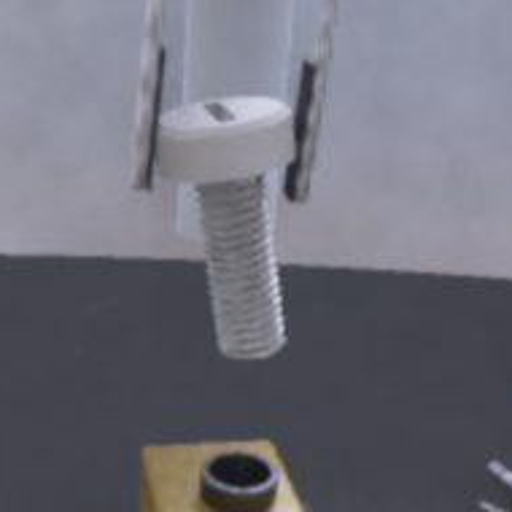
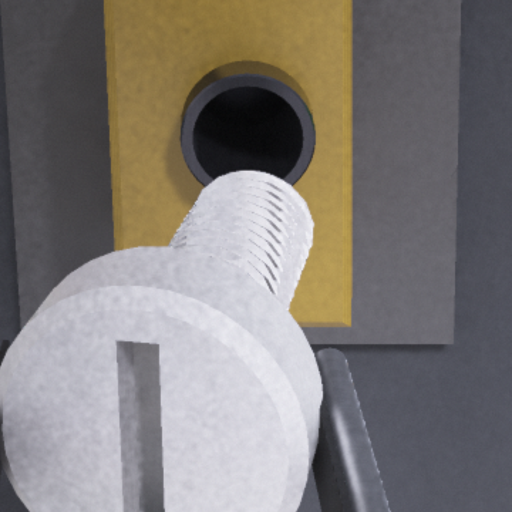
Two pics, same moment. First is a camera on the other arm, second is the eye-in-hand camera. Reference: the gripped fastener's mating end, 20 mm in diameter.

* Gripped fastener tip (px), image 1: (251, 344)
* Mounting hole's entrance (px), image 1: (240, 470)
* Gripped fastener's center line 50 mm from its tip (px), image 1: (229, 184)
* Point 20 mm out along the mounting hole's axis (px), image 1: (245, 416)
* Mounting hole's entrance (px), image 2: (247, 139)
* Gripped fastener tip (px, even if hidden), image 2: (252, 226)
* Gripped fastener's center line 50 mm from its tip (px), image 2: (181, 365)
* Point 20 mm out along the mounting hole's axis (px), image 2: (249, 175)
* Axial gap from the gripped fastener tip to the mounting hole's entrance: 44.5 mm
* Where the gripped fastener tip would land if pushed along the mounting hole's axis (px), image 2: (248, 138)
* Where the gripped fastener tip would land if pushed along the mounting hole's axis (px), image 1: (240, 470)
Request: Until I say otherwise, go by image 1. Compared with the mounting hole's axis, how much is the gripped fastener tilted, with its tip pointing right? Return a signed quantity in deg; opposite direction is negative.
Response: 11
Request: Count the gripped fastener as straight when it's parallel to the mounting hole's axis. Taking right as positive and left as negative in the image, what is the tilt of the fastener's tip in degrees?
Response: 11°
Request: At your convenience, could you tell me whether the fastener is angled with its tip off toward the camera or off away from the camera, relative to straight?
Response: Away
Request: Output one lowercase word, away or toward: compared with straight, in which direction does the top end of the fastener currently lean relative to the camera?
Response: toward
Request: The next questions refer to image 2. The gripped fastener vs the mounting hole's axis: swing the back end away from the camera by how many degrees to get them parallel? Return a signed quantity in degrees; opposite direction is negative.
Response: 1
